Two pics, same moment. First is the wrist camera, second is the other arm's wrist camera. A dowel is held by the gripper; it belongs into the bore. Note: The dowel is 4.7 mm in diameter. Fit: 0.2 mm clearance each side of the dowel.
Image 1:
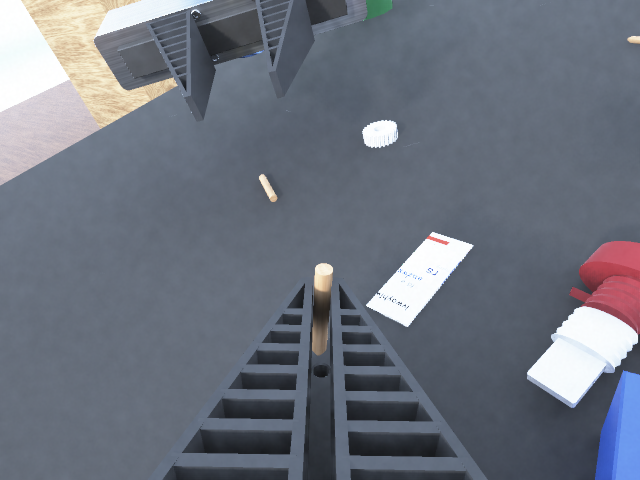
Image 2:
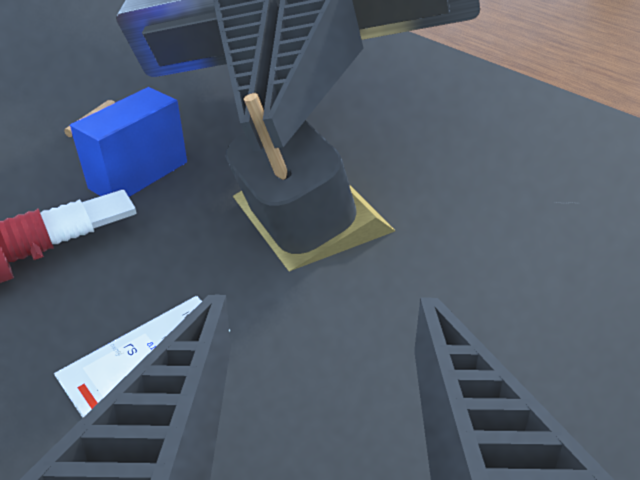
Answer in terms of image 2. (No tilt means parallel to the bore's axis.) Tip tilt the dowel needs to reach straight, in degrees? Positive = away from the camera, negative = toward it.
+8.2°
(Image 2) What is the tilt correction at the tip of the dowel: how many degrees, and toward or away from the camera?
8.2° away from the camera
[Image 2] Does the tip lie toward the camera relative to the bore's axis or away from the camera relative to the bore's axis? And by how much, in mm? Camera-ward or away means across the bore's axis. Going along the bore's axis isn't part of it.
Toward, 4.6 mm
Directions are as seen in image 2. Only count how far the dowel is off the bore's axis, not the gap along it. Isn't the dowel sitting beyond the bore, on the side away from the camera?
No
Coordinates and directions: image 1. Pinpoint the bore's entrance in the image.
(321, 370)
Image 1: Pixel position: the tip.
(318, 353)
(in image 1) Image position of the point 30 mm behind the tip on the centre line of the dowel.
(323, 282)
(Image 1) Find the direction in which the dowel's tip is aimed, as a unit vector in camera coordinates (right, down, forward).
[-0.04, 0.79, 0.61]
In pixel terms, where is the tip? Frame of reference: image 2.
(283, 178)
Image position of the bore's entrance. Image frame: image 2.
(284, 174)
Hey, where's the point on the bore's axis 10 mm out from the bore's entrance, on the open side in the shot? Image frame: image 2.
(277, 154)
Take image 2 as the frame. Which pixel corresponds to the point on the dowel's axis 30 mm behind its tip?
(255, 109)
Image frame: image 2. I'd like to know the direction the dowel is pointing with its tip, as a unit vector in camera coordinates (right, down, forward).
[0.28, 0.72, 0.63]
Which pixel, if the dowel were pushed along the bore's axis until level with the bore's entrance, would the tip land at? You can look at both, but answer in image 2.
(285, 182)
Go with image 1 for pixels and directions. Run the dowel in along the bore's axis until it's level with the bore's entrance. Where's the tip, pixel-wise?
(318, 358)
